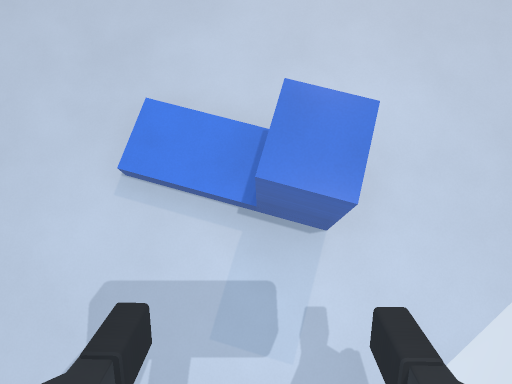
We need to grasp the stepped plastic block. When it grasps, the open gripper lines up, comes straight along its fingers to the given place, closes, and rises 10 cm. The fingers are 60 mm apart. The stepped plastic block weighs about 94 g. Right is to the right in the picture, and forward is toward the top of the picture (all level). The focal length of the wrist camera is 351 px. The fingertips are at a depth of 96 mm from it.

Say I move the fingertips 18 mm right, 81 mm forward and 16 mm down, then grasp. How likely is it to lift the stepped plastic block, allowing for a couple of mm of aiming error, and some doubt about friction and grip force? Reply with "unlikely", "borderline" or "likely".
likely

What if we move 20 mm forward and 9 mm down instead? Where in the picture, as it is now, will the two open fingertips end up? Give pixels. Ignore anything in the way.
(164, 254) and (356, 257)
